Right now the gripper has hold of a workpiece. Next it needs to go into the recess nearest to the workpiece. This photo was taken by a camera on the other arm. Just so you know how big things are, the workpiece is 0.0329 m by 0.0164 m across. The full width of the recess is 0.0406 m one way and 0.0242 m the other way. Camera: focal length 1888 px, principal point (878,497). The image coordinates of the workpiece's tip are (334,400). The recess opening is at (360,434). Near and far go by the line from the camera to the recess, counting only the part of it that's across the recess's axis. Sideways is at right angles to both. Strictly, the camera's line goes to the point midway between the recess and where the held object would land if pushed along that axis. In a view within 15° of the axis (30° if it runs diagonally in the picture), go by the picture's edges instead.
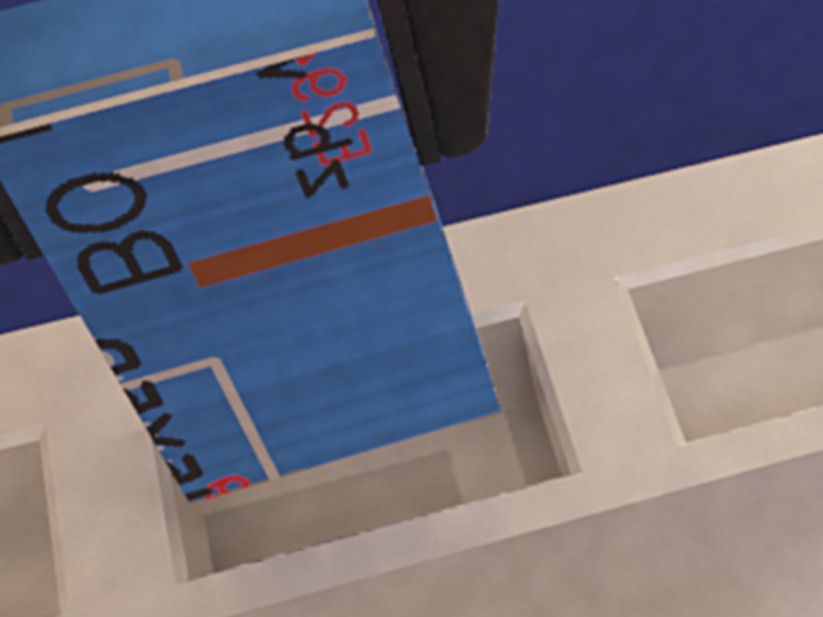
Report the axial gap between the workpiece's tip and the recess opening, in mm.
5.5 mm
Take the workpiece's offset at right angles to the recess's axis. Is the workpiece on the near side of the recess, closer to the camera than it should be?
No
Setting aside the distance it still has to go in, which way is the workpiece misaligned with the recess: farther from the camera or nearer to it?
Farther
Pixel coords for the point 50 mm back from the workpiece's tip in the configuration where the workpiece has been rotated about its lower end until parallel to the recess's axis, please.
(199,26)
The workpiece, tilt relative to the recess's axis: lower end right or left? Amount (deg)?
Right, 2.9°
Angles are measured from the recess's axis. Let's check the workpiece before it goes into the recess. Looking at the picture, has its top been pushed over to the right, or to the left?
Left
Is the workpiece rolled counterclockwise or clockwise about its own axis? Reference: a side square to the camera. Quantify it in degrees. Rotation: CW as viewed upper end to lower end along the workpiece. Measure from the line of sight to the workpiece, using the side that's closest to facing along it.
Clockwise, 7.5°
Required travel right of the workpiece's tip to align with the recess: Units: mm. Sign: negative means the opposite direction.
1.4
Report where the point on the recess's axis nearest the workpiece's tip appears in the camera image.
(349,402)
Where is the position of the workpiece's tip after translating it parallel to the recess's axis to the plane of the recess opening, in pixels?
(345,432)
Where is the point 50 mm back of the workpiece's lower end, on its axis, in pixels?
(168,29)
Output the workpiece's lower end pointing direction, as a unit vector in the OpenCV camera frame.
[0.05, 0.59, 0.81]
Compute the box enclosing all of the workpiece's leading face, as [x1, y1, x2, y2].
[170, 303, 501, 504]
